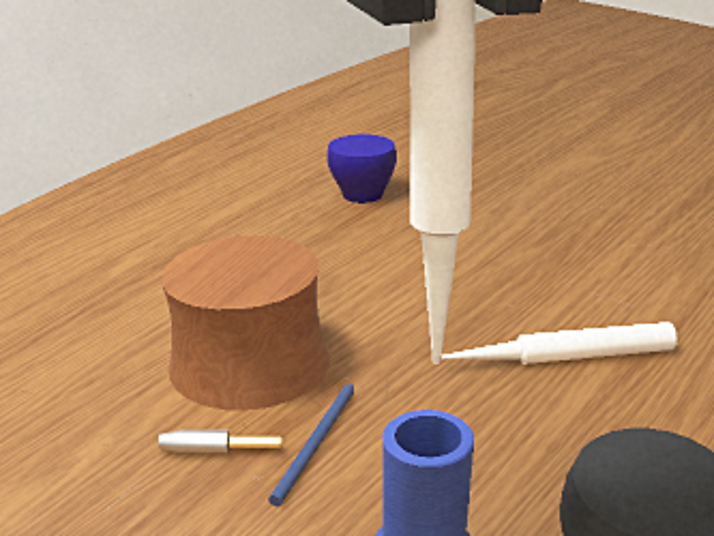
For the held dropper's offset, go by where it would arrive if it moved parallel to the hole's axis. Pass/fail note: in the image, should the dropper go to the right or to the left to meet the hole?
To the left
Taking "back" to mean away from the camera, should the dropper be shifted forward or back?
back
